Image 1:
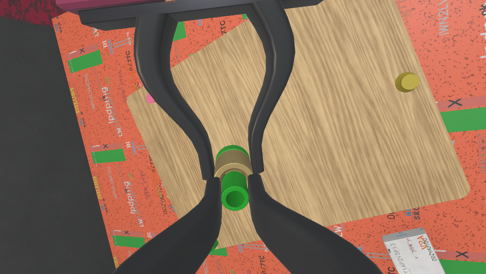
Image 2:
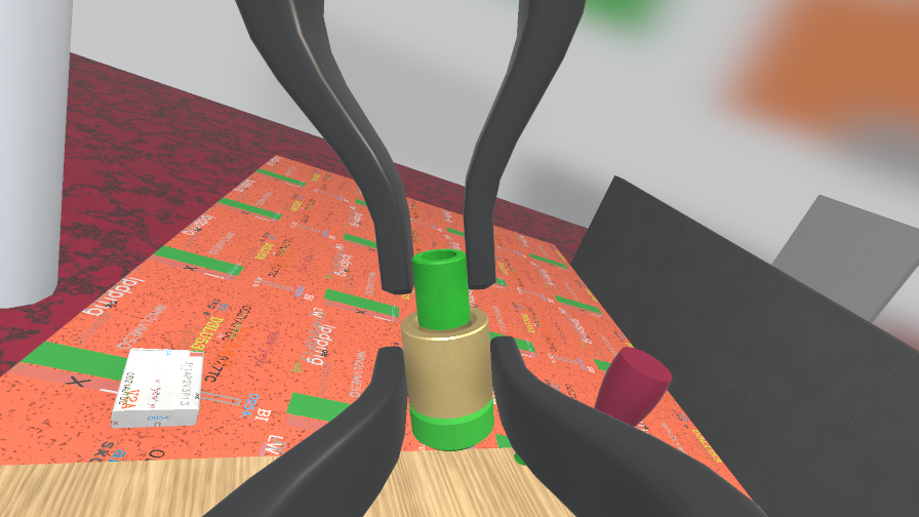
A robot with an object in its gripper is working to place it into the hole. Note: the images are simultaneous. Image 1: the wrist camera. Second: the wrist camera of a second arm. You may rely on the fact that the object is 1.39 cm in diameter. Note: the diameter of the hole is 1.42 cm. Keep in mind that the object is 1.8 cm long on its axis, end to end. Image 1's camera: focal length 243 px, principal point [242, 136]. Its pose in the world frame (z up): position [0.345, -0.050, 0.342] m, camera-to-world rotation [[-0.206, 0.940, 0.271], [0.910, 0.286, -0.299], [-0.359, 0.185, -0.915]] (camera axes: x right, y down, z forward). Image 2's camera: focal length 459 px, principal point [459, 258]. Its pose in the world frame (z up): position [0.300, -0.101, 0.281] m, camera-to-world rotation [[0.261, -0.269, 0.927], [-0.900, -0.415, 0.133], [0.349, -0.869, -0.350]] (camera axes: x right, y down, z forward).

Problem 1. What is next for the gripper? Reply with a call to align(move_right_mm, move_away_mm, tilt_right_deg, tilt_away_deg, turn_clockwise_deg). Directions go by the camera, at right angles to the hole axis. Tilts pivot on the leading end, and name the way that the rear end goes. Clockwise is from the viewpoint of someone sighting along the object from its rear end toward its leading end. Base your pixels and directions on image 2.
align(0.1, 0.0, 0, 0, 0)
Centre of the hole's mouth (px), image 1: [234, 182]
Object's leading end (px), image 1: [234, 182]
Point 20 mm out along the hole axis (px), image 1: [235, 201]
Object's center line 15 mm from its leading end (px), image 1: [235, 196]
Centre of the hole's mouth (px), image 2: [444, 319]
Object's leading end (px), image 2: [444, 319]
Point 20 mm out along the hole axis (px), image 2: [438, 246]
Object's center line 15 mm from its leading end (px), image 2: [439, 264]
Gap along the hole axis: 0 mm
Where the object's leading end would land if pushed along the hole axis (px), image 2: [444, 319]
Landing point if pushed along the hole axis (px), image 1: [234, 182]
